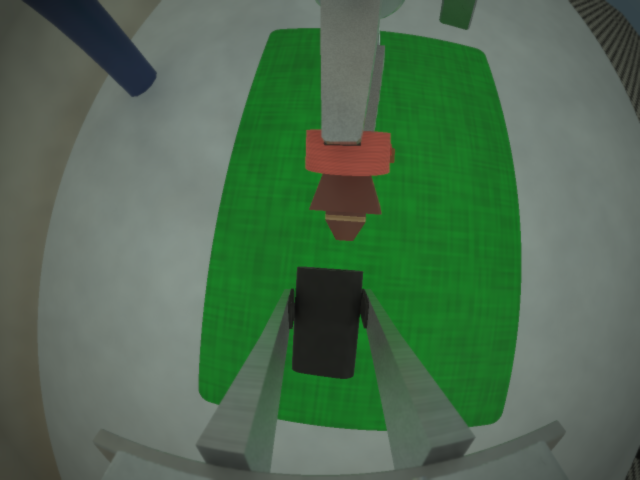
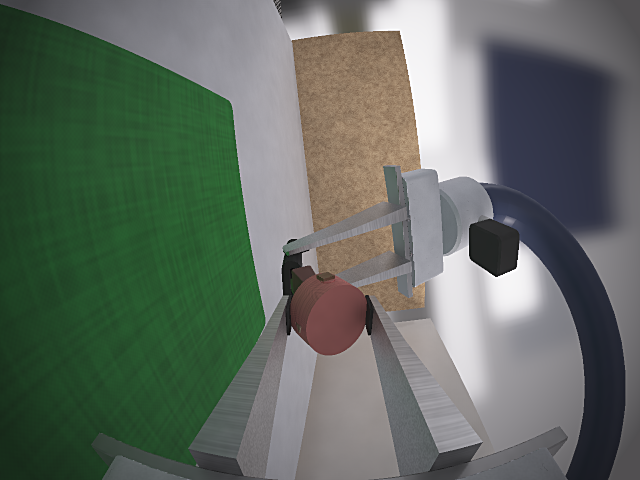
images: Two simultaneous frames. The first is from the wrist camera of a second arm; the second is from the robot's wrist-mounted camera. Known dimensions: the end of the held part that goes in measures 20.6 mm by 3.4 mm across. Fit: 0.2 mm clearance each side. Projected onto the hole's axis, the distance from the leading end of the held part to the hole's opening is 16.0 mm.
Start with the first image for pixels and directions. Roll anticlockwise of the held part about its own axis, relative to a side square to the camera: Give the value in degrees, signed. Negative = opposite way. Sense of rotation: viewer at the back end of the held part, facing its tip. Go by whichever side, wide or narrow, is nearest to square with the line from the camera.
-4
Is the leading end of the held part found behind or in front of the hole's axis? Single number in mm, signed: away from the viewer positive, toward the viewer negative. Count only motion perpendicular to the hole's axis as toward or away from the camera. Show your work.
The first image: tip at [344, 240], hole at [333, 269]
The second image: tip at [291, 285], hole at [292, 282]
Let g be the gap along the axis, d the offset away from the first image's camera, and s the offset to the right in the first image
s ≈ 5.0 mm
In the first image it looks 15.9 mm out along the axis: 1.0 g + 0.07 d = 15.9
In the second image it looks -0.5 mm across the axis (right is positive): -0.97 d - 0.25 s = -0.5
Solving: g = 16.0 mm, d = -0.8 mm
Answer: -0.8
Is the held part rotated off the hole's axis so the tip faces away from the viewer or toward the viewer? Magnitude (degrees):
Away, 27°
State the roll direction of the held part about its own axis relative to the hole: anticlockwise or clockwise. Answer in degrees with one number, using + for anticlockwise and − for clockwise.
+3
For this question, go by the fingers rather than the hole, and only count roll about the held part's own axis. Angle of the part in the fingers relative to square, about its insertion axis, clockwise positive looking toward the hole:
-4°
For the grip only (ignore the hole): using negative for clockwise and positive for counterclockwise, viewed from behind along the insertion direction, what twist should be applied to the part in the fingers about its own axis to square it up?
-4°
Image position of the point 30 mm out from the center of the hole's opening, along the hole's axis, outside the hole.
[336, 213]
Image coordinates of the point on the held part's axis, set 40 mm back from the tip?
[347, 164]
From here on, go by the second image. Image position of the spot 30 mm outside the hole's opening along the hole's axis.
[291, 301]
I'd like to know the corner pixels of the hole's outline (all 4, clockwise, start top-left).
[289, 268], [294, 268], [296, 294], [290, 294]
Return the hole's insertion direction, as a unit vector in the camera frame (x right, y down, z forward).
[-0.06, -0.25, 0.97]
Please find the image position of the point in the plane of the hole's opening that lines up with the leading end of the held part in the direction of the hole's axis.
[292, 275]
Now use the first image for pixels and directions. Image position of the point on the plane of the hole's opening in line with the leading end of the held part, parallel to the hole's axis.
[342, 270]
